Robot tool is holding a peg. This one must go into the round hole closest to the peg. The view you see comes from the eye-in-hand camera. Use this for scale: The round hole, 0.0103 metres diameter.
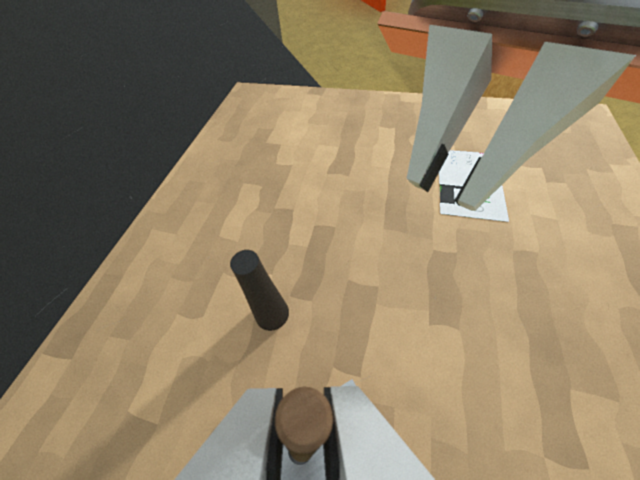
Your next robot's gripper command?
Move the peg 0.8 mm to the left. Then guide it straight in.
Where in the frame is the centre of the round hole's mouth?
[300, 449]
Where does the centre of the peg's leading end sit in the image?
[302, 446]
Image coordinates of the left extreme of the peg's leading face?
[292, 446]
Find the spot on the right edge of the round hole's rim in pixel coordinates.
[313, 449]
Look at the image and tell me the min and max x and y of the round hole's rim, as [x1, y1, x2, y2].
[287, 434, 312, 464]
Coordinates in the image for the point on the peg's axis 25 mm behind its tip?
[302, 440]
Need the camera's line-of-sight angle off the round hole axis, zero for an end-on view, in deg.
3°
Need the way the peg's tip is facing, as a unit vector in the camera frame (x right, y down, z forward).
[-0.05, 0.62, 0.78]
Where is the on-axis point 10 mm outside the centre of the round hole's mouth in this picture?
[300, 447]
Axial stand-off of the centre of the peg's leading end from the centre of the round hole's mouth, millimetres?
Can't tell exactly from nearly end-on: about 19 to 34 mm. A side view would settle it.
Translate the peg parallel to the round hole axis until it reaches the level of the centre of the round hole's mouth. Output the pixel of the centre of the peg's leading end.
[302, 449]
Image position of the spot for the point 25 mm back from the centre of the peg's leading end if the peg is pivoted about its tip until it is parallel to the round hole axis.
[301, 440]
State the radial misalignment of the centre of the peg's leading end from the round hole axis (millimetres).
0.8 mm
